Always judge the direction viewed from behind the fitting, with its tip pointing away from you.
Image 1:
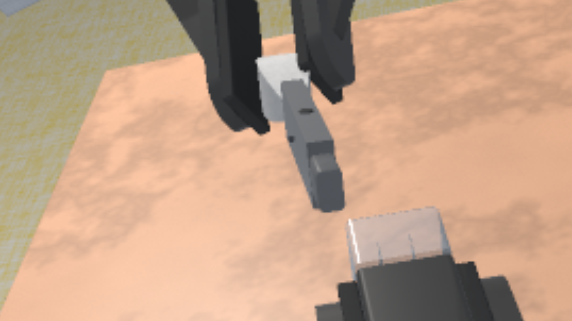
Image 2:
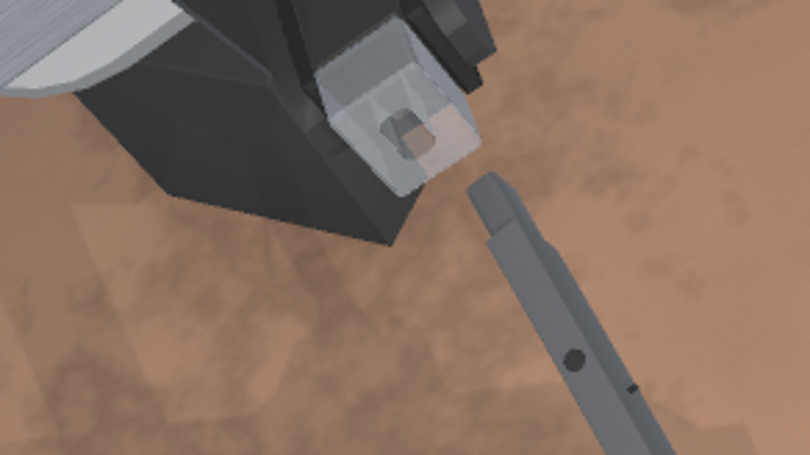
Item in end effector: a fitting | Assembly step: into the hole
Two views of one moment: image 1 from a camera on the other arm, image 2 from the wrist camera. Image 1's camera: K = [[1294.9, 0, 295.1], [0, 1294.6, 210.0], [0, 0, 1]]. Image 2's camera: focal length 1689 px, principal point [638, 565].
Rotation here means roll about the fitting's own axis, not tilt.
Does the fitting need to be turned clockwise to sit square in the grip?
yes
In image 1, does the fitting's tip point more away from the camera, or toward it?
toward
